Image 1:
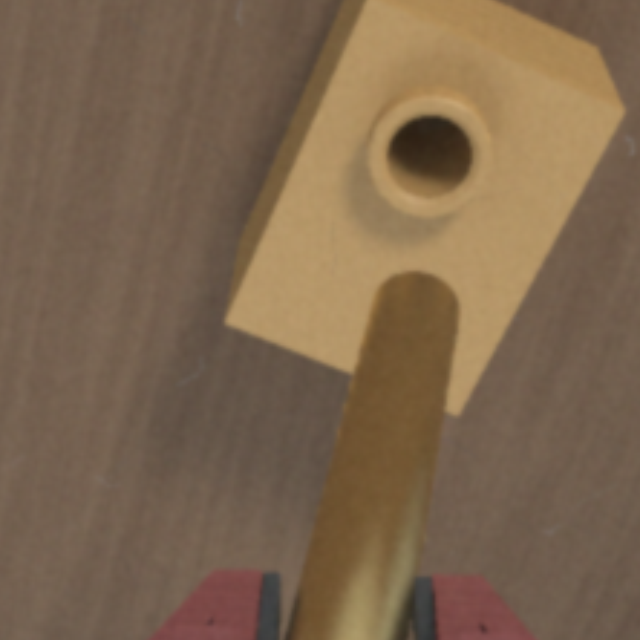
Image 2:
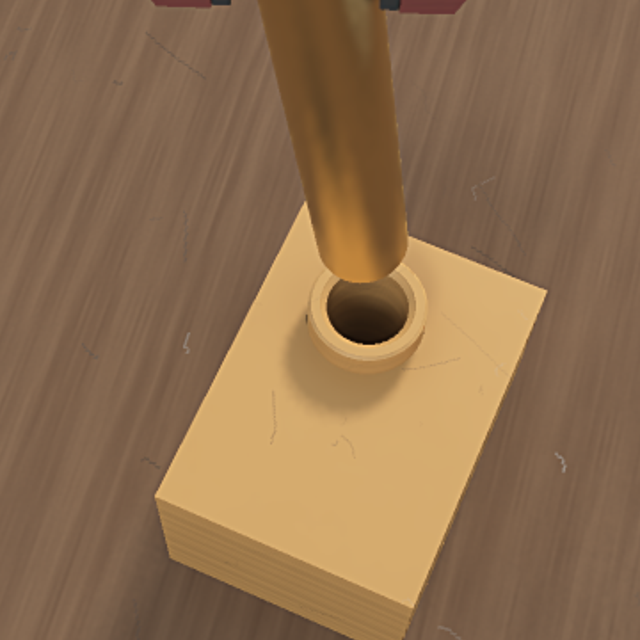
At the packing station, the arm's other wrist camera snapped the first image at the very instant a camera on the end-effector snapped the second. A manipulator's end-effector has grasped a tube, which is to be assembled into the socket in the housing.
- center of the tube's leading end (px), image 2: x=362, y=241
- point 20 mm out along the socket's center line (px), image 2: x=377, y=228
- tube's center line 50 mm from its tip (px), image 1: x=355, y=599
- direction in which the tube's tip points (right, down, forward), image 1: [0.15, -0.58, 0.80]
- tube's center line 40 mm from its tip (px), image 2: x=327, y=36
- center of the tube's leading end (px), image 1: x=415, y=311
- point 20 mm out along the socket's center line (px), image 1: x=435, y=221
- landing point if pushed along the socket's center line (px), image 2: x=350, y=351
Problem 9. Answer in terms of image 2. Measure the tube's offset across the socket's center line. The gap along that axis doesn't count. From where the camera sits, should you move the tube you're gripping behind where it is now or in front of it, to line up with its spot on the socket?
Behind
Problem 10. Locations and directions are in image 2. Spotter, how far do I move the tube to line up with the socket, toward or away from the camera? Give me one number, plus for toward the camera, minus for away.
-6.9 mm
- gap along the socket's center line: 29.4 mm
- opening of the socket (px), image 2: x=368, y=304
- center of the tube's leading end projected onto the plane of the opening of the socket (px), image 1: x=409, y=211
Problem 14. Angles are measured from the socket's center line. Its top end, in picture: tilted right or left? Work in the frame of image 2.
left
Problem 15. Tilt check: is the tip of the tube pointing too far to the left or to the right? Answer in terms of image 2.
right
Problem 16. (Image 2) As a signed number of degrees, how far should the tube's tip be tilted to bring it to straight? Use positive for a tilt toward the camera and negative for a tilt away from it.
+4°
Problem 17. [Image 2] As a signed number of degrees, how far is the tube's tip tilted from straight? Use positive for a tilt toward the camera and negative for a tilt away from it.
-4°
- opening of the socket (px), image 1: x=429, y=159
